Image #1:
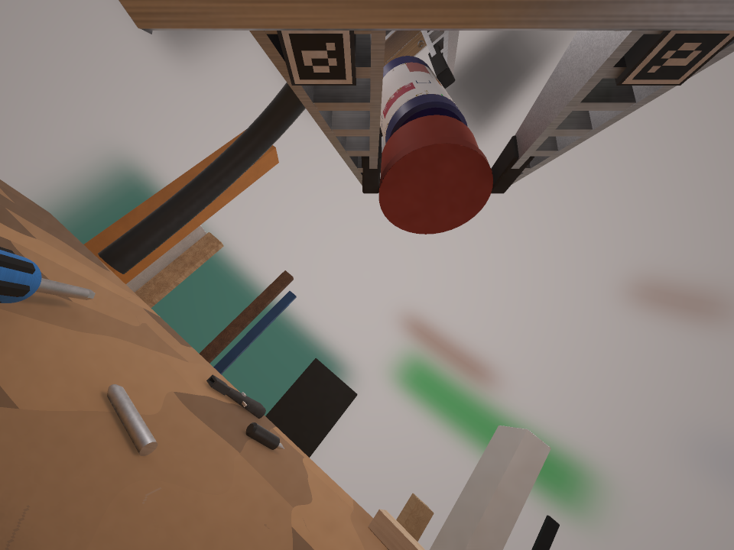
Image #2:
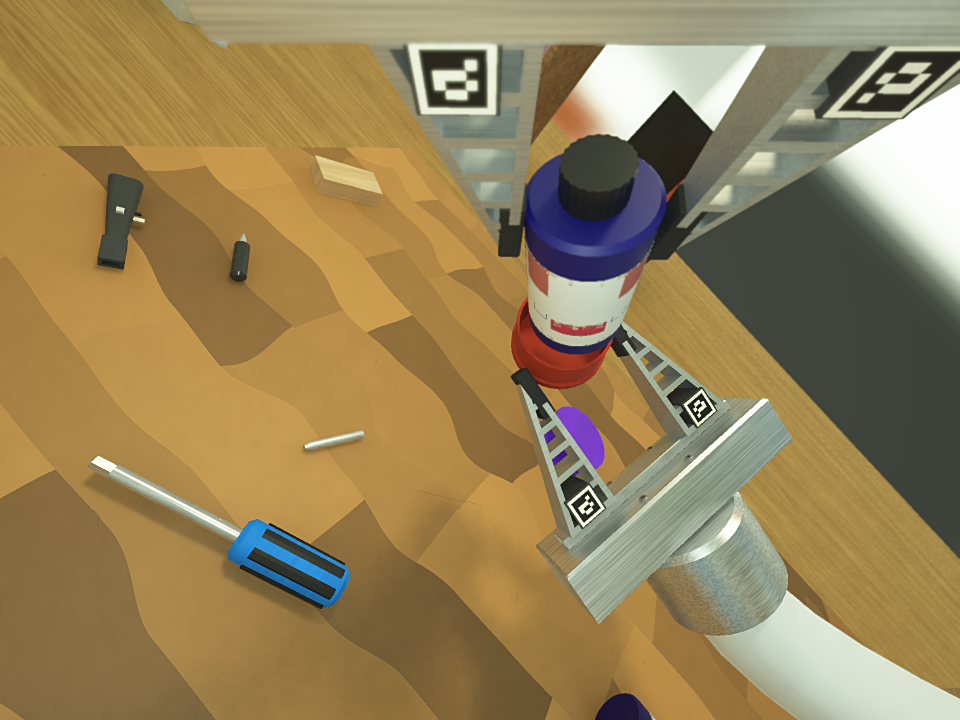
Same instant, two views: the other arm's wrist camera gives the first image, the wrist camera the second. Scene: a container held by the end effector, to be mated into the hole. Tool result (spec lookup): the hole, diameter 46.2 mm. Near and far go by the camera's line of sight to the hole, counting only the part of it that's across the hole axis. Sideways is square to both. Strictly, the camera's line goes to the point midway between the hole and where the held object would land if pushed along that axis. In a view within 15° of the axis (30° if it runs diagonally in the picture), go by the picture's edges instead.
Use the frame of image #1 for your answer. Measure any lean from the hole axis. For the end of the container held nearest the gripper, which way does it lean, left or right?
left
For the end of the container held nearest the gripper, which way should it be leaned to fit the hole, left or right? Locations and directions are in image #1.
right
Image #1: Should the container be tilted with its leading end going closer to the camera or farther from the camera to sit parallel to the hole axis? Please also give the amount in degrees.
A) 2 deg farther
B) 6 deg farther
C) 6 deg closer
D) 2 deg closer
A
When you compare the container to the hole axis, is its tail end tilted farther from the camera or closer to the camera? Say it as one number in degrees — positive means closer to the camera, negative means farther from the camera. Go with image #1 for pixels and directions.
-2
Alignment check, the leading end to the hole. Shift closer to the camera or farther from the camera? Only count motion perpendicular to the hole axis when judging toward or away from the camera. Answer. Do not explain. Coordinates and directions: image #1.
farther
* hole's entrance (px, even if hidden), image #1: (427, 162)
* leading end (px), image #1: (428, 146)
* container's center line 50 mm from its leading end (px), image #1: (411, 108)
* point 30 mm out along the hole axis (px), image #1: (421, 131)
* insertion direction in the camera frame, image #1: [0.01, 0.80, -0.60]
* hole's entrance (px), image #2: (565, 324)
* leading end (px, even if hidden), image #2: (574, 314)
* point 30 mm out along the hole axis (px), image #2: (577, 293)
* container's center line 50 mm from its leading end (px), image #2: (584, 250)
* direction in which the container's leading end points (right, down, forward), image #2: [0.13, 0.37, 0.92]
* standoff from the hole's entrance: 12 mm
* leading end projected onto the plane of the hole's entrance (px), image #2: (570, 325)
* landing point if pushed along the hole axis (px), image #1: (431, 159)
